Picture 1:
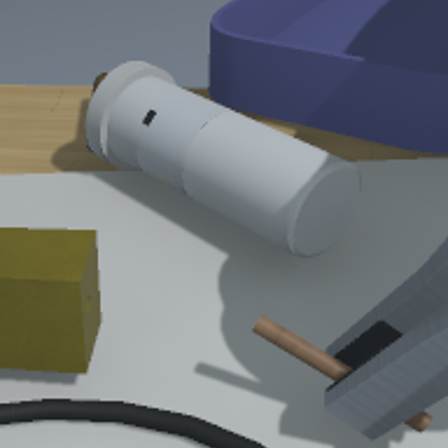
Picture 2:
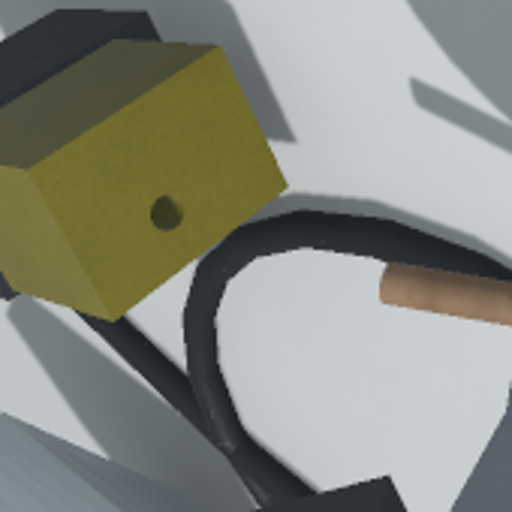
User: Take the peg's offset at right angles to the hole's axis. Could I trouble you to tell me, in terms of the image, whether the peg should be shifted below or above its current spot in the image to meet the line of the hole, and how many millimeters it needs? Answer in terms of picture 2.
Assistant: Above, 2.4 mm

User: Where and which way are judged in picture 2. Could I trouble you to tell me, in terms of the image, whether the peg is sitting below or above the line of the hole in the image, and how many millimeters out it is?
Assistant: Below, 2.4 mm

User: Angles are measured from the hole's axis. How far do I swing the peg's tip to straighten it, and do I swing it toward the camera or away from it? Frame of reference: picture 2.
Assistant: 28°, away from the camera

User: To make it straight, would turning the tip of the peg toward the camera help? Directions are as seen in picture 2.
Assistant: No

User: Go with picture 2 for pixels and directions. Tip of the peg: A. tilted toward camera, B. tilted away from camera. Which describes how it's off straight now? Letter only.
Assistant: A

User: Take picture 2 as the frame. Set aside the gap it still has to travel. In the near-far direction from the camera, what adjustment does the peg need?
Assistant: Move it nearer the camera.

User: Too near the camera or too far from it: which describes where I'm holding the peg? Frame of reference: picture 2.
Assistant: Too far from it.
